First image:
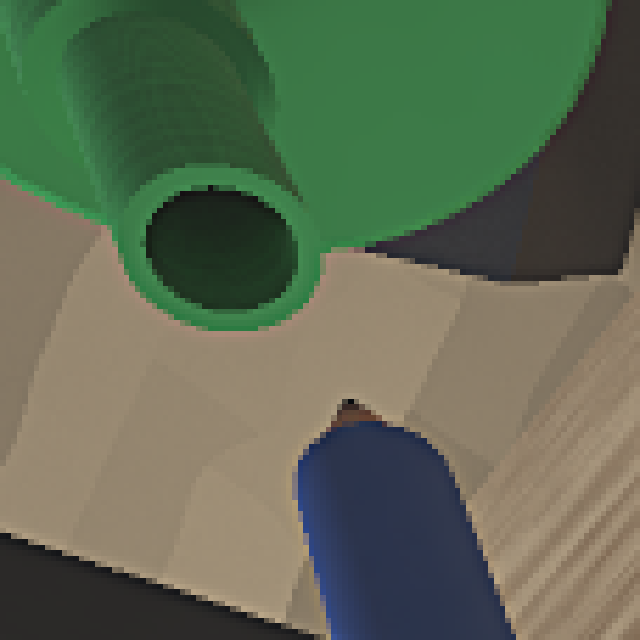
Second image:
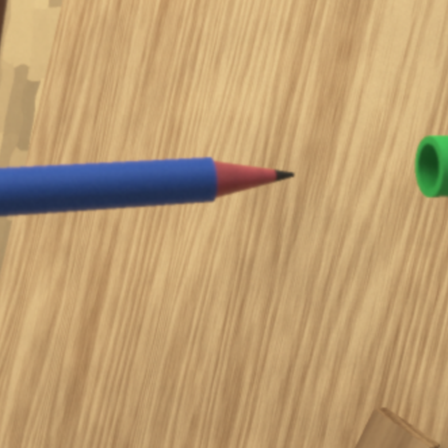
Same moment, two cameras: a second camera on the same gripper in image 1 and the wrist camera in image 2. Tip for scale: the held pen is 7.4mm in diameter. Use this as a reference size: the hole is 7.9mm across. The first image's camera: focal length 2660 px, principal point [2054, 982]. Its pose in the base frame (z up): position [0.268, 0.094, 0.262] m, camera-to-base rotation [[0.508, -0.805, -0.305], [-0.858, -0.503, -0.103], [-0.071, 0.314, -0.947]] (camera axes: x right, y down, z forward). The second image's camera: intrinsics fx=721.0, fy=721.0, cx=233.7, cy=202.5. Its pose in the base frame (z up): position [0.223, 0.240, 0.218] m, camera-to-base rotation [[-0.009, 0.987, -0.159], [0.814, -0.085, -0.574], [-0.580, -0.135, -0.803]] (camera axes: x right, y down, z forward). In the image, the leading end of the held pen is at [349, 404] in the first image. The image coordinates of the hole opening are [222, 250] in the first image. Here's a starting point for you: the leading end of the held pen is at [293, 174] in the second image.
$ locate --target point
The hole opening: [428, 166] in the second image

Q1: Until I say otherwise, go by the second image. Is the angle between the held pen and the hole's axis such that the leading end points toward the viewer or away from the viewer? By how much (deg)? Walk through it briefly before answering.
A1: If it were straight, the held pen would be seen about 74° from end-on
It's seen about 69° from end-on
Its tail end leans 74 - 69 = 5° toward the viewer, so its leading end points away from the viewer
So: 5° away
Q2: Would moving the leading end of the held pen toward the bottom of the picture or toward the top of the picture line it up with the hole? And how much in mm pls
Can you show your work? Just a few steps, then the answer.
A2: Leading end at [293, 174], hole at [428, 166]
Gap along the axis ≈ 22.9 mm
Pushed straight in, it lands at [419, 170]
Its miss has a component of 3.2 px toward the bottom of the picture
Scale that way ≈ 5.79 px/mm
Offset = 3.2 / 5.79 = 0.6 mm
So: 0.6 mm up
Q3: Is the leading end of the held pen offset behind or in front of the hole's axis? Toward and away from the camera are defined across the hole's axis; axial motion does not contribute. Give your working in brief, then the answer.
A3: The second image: leading end at [293, 174], hole at [428, 166]
The first image: leading end at [349, 404], hole at [222, 250]
Let g be the gap along the axis, d the offset away from the second image's camera, and s the offset downward in the second image
s ≈ 0.5 mm
In the second image it looks 22.0 mm out along the axis: 0.9 g + 0.44 d = 22.0
In the first image it looks 2.8 mm across the axis (right is positive): 0.71 d + 0.71 s = 2.8
Solving: g = 22.8 mm, d = 3.4 mm
So: behind
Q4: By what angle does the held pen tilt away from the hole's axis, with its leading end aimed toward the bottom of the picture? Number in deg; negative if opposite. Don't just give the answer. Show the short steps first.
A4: Leading end at [293, 174]
30 mm back along its center line: [115, 185]
If it were straight, that would be at [114, 181]
The difference has a component of 4.3 px toward the bottom of the picture
At about 6.28 px/mm, that's 4.3 / 6.28 = 0.7 mm
Its tail end leans asin(0.7 / 30) = 1° that way, so its leading end points toward the top of the picture
So: -1
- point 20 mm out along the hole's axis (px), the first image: [274, 367]
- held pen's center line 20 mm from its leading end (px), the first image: [387, 524]
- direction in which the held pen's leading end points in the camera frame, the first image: [-0.55, -0.46, 0.70]
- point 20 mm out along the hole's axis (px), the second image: [316, 170]
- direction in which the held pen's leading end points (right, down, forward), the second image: [0.96, -0.07, 0.27]
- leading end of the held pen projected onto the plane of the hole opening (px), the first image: [285, 269]
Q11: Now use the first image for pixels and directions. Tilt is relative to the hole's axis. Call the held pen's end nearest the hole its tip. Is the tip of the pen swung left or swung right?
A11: It's swung right.
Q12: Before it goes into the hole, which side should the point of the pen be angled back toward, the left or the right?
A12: It should be angled back toward the left.
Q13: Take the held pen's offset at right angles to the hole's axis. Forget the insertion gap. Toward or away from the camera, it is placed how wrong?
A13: Too far away from the camera
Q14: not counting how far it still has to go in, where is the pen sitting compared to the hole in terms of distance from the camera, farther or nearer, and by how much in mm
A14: farther, 2.0 mm
